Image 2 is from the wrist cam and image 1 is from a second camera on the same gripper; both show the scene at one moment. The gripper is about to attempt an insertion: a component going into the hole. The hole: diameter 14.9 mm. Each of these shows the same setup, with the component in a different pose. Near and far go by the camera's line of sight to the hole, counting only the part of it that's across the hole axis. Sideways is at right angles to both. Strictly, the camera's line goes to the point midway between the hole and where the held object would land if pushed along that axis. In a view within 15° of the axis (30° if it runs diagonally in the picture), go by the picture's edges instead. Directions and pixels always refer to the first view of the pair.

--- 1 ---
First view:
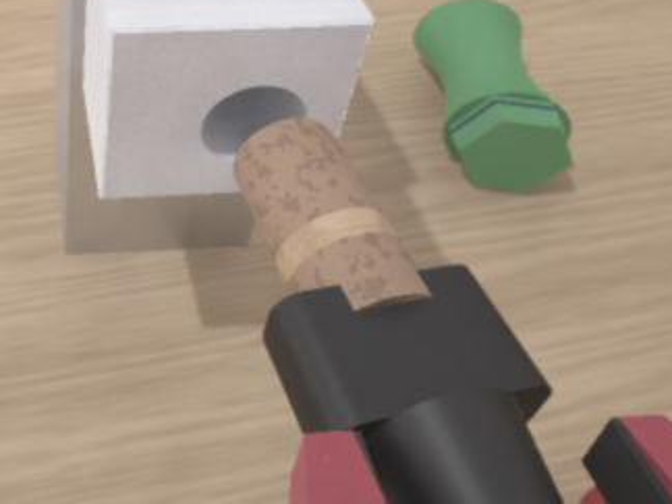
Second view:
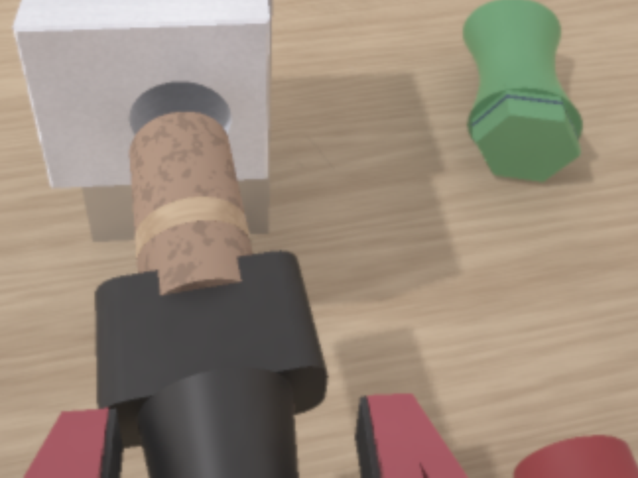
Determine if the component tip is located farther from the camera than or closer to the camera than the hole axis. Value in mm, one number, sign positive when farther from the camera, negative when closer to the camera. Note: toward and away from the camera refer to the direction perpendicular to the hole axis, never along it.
-3.7
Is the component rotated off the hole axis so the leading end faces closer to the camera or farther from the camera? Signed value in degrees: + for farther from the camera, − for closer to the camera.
-5.3
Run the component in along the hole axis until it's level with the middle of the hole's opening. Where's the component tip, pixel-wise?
(261, 103)
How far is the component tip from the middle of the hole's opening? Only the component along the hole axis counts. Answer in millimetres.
9.1 mm

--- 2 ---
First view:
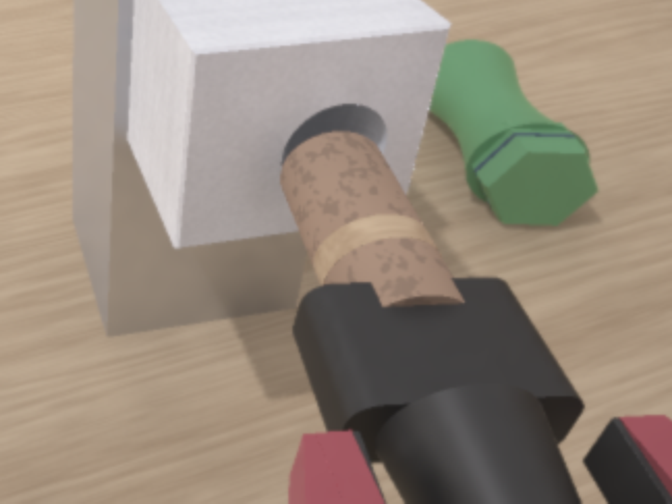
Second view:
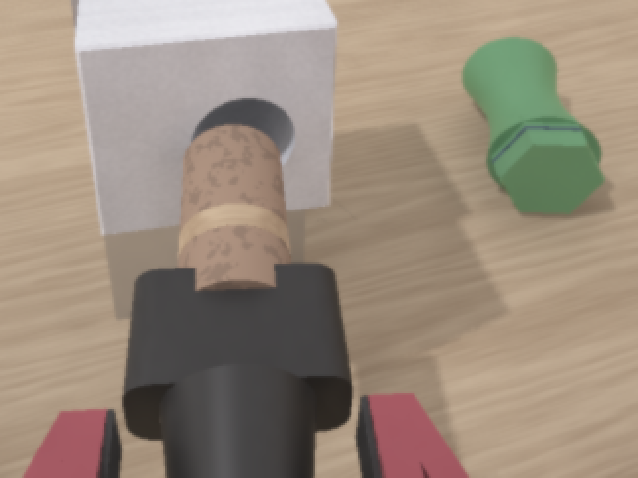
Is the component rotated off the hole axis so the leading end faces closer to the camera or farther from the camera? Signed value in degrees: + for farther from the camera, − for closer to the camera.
-0.2
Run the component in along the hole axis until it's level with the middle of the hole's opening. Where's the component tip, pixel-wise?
(319, 155)
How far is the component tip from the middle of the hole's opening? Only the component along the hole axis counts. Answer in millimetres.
2.6 mm

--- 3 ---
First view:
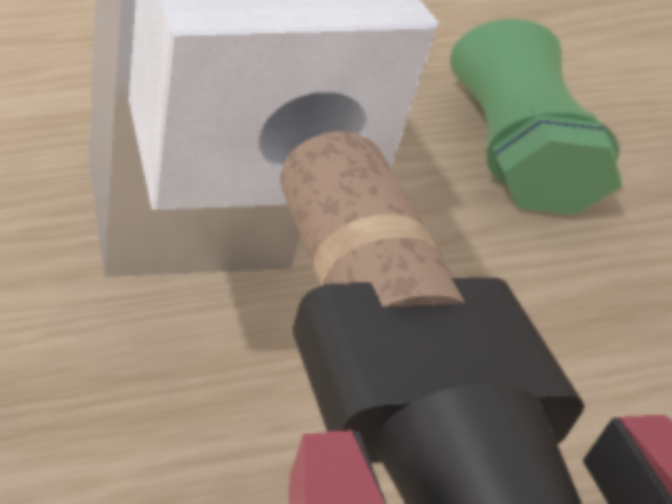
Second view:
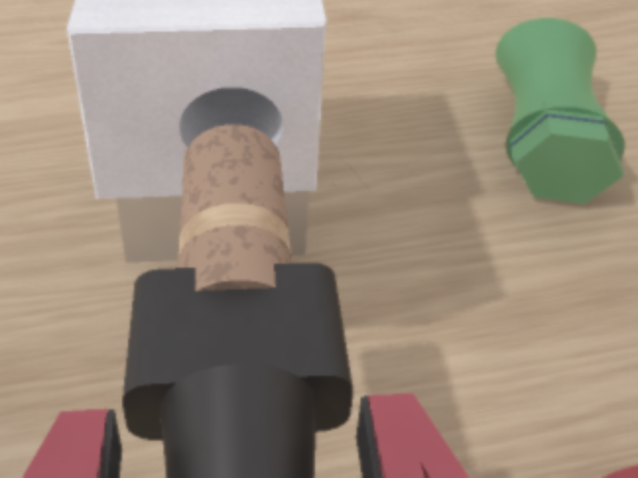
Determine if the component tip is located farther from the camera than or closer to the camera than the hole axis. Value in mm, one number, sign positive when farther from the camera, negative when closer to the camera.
0.0
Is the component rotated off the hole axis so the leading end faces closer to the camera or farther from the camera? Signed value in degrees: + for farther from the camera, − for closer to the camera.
0.0
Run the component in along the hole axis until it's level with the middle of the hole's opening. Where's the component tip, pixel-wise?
(313, 134)
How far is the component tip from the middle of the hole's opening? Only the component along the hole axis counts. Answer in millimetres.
6.4 mm

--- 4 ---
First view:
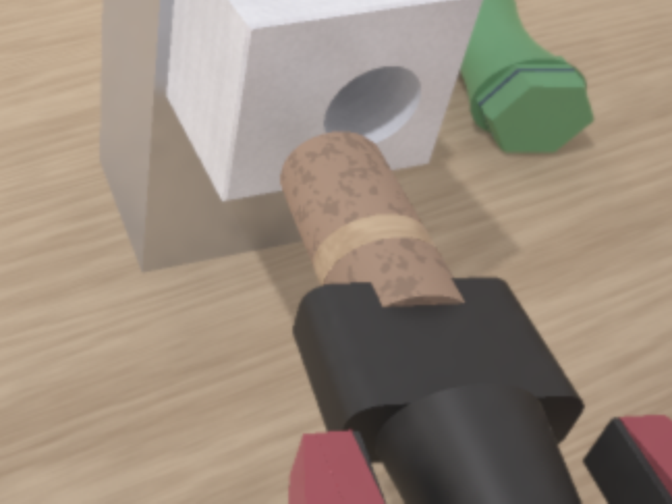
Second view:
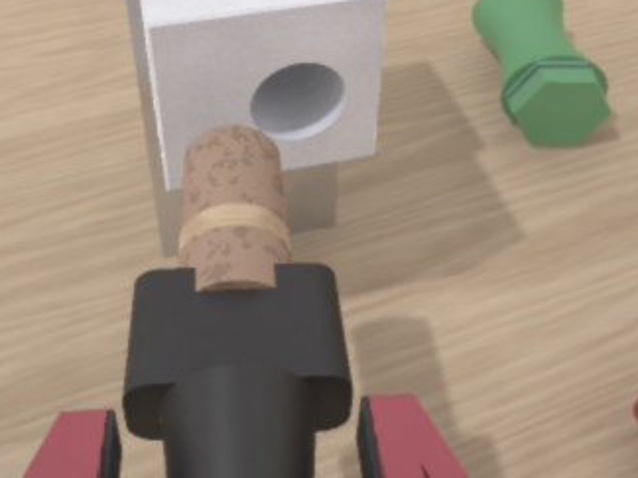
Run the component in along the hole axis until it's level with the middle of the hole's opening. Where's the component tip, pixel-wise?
(295, 120)
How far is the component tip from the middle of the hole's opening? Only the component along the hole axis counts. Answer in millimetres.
9.4 mm
